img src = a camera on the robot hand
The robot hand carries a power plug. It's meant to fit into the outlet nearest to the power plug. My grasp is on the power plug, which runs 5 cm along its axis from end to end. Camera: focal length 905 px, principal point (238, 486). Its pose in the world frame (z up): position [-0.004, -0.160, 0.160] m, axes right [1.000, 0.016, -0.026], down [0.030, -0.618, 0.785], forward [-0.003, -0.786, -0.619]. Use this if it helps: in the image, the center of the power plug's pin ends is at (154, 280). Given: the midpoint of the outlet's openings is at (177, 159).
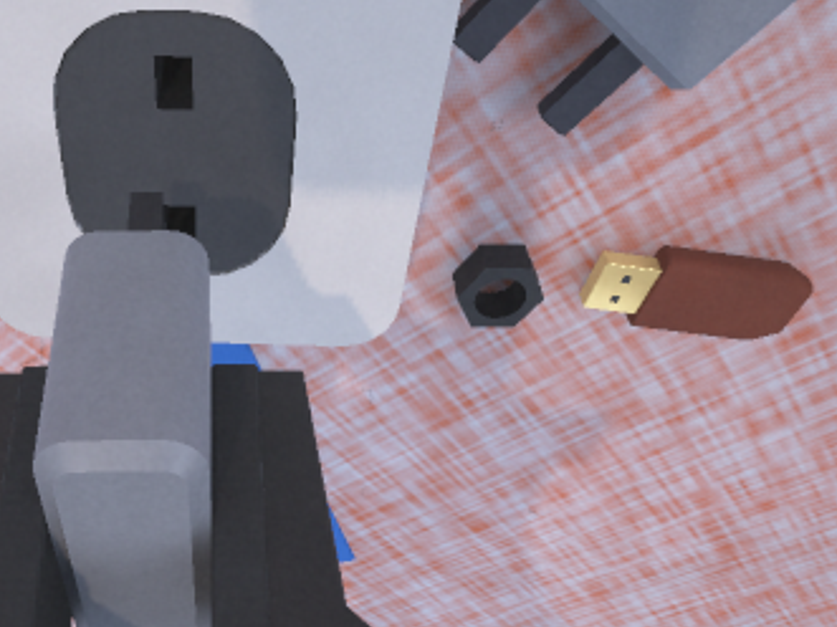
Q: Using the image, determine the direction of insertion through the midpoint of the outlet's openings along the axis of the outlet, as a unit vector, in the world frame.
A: [0.00, 0.00, -1.00]
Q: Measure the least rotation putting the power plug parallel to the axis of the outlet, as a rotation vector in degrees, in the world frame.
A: [0, -3, 0]
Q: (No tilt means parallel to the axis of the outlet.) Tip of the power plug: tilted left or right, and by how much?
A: Left by 3°
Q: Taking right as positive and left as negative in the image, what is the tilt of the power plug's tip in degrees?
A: -3°
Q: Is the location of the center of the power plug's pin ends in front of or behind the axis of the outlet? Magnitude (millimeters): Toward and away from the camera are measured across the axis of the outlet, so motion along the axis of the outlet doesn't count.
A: behind, 9.1 mm
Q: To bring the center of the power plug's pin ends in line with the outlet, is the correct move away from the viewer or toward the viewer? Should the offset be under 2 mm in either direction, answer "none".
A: toward
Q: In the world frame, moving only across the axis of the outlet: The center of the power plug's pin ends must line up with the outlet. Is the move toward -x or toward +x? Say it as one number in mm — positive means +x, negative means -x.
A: +2.4
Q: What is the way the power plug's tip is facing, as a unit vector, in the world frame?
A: [-0.05, 0.00, -1.00]
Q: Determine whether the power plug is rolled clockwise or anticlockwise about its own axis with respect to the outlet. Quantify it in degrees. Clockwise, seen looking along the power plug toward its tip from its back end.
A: anticlockwise, 1°
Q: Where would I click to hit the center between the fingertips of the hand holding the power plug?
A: (145, 418)
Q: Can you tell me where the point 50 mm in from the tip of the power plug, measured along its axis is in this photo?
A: (137, 595)
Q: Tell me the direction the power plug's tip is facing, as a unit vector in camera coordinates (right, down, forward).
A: [-0.02, -0.79, 0.62]
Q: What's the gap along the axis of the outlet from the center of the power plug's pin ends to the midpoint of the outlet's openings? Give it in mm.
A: 15.2 mm
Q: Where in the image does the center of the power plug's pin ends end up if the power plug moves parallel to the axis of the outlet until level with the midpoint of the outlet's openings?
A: (163, 213)
